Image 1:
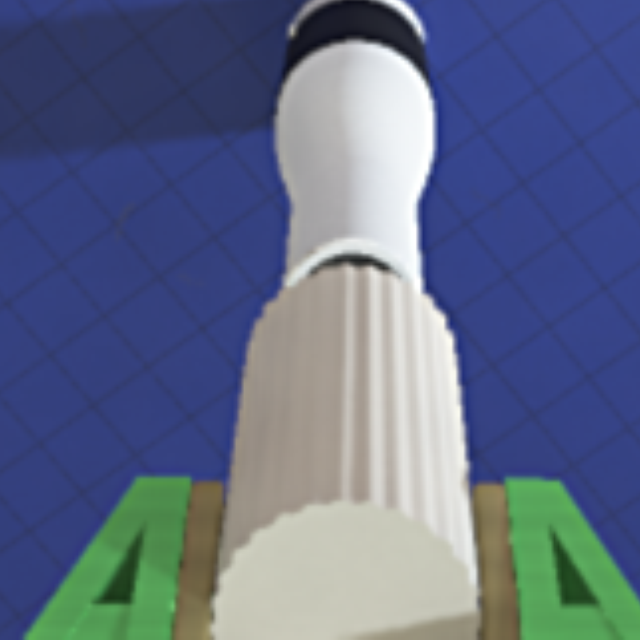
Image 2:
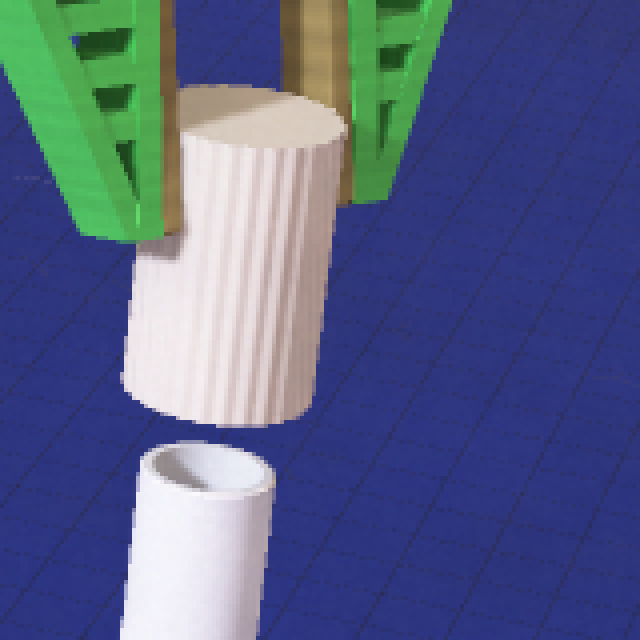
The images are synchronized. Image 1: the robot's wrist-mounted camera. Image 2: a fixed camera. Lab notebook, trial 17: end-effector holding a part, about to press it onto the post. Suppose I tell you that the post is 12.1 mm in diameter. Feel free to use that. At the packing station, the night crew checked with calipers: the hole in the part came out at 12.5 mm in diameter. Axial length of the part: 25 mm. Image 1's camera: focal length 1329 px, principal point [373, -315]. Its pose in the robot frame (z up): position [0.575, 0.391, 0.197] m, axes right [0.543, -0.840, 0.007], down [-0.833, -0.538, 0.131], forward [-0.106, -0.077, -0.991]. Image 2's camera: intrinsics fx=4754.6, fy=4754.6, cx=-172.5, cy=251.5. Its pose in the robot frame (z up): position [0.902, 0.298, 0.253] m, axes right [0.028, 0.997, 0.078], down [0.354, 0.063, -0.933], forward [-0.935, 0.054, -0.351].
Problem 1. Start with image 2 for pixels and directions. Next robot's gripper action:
It's lined up and straight, so slide it straight on.
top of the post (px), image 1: [352, 306]
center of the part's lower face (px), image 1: [351, 361]
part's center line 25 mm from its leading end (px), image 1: [346, 618]
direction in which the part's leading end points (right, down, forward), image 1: [-0.01, -0.13, 0.99]
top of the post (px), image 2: [208, 468]
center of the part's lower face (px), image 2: [217, 389]
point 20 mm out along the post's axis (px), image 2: [232, 257]
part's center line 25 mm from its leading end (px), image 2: [248, 121]
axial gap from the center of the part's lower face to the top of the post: 7.5 mm
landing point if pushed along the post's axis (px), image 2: [208, 467]
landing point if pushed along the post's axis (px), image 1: [351, 306]
